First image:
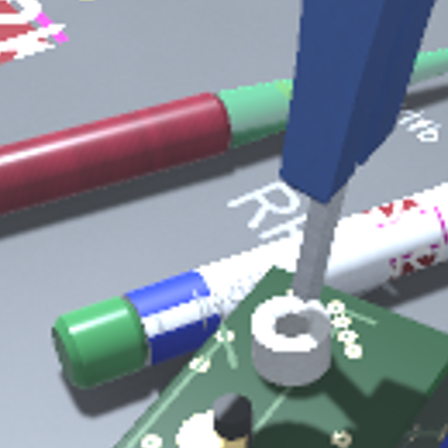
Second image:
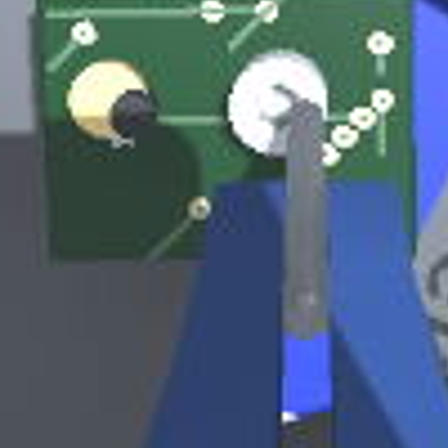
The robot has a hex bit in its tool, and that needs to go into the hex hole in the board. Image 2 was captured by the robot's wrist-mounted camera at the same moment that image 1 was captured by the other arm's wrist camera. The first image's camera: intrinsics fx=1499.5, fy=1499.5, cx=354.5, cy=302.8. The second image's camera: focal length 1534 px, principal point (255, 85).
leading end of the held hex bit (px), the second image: (306, 115)
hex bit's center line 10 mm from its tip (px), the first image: (321, 224)

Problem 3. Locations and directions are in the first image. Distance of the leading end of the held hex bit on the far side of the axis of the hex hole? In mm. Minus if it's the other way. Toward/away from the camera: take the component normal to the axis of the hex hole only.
2.0

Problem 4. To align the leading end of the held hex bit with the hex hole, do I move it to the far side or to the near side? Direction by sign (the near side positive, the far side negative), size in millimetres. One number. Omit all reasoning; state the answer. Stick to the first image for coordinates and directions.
2.0
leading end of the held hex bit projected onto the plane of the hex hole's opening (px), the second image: (306, 110)
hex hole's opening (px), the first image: (291, 323)
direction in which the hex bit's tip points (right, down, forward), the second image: [0.03, -0.35, 0.94]
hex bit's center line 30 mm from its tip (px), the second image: (306, 285)
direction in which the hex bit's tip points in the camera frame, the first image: [-0.18, 0.66, 0.73]

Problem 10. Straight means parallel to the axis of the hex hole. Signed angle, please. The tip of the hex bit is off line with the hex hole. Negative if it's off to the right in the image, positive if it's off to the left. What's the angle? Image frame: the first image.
9°

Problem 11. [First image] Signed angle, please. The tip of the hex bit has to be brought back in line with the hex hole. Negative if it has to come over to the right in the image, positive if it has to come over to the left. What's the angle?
-9°
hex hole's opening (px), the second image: (278, 107)
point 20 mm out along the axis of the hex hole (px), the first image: (290, 171)

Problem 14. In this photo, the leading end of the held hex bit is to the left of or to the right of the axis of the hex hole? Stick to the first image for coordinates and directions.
right

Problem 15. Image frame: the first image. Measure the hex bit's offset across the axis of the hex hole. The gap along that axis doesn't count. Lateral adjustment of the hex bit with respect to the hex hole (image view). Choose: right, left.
Left
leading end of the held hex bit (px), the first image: (305, 292)
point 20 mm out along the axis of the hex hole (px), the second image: (267, 163)
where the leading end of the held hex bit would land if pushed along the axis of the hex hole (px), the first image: (305, 309)

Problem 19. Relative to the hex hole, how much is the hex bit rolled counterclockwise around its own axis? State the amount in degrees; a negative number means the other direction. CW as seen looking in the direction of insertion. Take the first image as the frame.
-1

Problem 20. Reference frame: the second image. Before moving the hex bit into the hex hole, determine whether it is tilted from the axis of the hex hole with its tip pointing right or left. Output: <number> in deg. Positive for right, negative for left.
-1
